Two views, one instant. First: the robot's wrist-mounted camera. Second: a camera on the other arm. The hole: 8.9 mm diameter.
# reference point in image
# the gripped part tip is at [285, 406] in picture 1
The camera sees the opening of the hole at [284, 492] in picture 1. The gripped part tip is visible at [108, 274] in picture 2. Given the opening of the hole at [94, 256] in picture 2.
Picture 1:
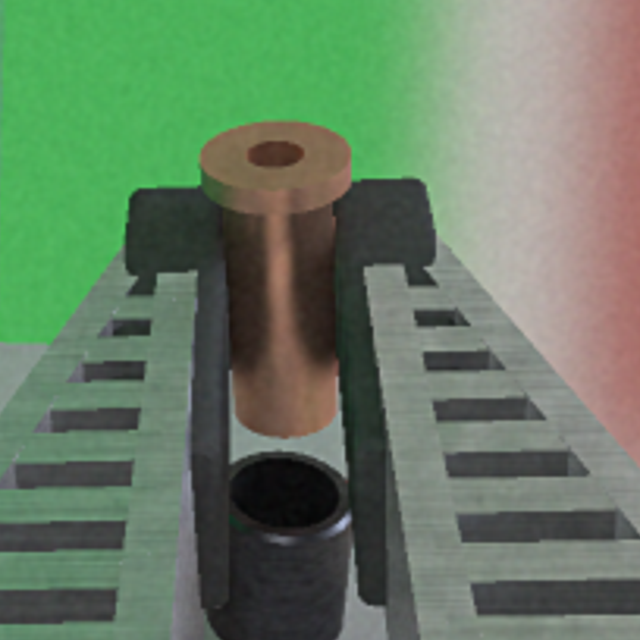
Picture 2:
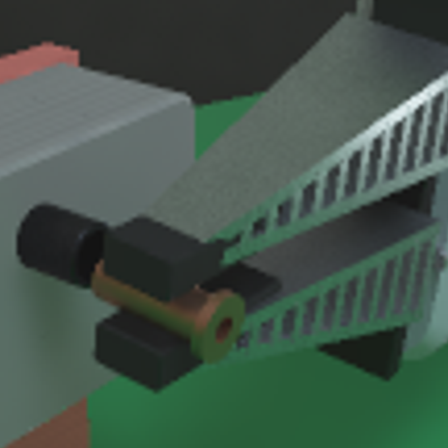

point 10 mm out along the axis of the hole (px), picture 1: [293, 389]
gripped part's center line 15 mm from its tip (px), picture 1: [278, 246]
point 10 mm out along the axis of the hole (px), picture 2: [141, 273]
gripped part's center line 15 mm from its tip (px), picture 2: [182, 309]
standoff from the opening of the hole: 5.9 mm
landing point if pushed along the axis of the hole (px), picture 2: [81, 264]
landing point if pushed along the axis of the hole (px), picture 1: [280, 465]
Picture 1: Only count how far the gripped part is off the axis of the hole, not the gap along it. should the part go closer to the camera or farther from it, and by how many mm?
closer to the camera, 3.4 mm
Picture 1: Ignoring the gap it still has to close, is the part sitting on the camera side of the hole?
No
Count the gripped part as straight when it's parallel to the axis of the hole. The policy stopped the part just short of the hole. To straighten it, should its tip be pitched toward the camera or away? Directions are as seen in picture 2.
Its tip should be pitched away from the camera.
